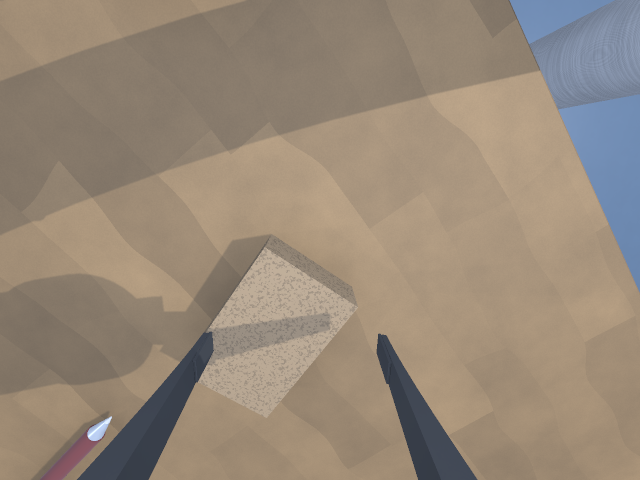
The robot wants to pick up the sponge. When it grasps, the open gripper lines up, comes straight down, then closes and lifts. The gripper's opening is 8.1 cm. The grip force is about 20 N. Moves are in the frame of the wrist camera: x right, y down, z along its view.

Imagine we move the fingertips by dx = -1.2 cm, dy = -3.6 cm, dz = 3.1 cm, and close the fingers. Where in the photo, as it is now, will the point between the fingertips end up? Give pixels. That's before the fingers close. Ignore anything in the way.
[280, 264]

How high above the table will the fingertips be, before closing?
1.6 cm

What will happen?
It slips out as the fingers close.

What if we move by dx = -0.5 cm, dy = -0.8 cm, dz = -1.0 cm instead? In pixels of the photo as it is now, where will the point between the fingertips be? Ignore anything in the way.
[282, 332]
